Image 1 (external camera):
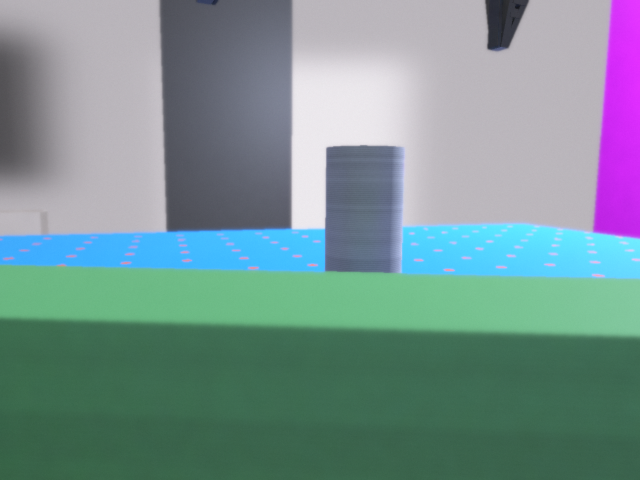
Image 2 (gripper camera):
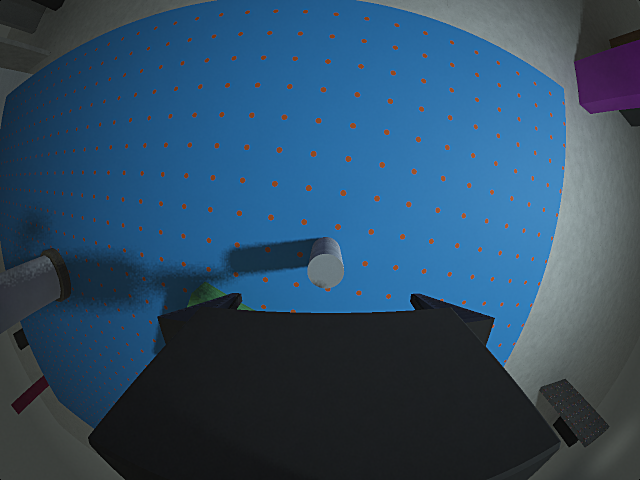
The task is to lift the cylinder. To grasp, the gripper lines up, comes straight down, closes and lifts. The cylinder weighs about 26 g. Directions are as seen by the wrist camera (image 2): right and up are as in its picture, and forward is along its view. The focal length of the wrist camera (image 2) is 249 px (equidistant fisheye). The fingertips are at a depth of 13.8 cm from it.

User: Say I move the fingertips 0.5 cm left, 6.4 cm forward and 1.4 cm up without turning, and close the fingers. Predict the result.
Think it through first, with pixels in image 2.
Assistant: Open fingertips: [258, 263] and [378, 263]
Their height above the table: 2.6 cm
Way in: clear.
The fingers overlap it by 2.8 cm from their tips.
Width at the pads: 2.5 cm
Once gripped, the pads press on it about 5° from head-on.
Weight: about 26 g
Center of mass: [325, 259], 0.4 cm horizontally from the middle of where it's gripped
The pads can hold that.
Answer: It's held firmly, and lifts cleanly.

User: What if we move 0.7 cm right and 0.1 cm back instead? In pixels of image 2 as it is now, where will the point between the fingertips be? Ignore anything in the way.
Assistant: [337, 300]

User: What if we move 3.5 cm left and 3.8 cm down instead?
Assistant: [268, 357]

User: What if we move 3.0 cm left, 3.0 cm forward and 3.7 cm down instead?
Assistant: [282, 339]

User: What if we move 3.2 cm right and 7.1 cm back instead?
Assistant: [433, 347]
